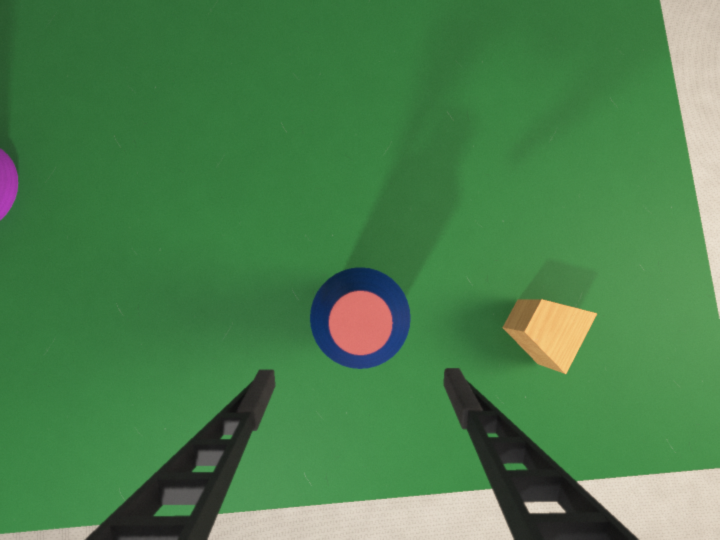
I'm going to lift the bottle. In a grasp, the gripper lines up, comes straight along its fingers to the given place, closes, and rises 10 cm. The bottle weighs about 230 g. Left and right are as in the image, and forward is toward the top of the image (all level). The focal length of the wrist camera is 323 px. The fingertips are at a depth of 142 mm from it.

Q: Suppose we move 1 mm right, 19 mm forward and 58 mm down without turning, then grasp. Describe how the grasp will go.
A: It's held firmly, and lifts cleanly.

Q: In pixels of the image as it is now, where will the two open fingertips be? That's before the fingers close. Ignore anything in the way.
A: (301, 324) and (420, 323)

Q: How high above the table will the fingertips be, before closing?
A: 92 mm
